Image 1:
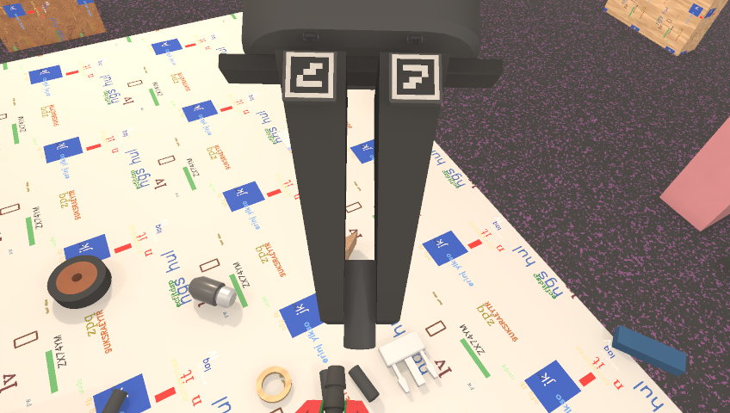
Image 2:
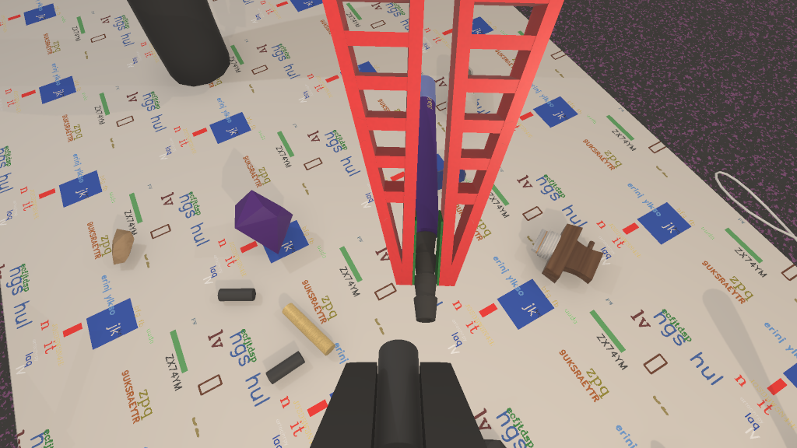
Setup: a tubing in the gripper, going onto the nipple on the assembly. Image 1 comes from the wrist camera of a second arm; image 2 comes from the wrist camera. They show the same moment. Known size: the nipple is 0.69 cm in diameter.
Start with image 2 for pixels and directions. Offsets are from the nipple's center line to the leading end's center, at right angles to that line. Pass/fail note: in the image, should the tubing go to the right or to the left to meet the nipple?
To the right

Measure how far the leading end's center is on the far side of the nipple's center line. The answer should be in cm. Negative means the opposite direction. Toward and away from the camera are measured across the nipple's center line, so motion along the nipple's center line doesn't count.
0.29

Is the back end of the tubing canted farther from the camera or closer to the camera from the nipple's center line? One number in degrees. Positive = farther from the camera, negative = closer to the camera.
-30.5

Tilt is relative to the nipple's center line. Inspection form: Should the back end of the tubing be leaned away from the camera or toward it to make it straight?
The back end should be leaned 30.5° away from the camera.
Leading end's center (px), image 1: (359, 347)
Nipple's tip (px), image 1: (336, 368)
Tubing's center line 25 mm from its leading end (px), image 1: (360, 272)
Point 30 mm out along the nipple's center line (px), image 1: (340, 285)
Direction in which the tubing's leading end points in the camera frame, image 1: [-0.01, 0.99, -0.14]
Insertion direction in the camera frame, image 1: [-0.01, 0.78, -0.63]
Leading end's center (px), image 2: (398, 352)
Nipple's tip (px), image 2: (425, 320)
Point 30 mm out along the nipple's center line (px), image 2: (427, 440)
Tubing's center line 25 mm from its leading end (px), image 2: (398, 438)
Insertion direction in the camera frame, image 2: [0.02, -0.88, 0.47]
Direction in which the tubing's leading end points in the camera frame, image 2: [0.00, -0.52, 0.85]
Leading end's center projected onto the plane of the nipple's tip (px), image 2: (399, 322)
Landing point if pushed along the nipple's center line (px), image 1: (359, 371)

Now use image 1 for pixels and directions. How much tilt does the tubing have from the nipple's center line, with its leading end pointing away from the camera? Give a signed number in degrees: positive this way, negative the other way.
30.6

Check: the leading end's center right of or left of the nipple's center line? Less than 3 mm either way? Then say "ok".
Right

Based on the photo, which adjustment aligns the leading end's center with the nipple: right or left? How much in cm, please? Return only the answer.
Left, 0.75 cm
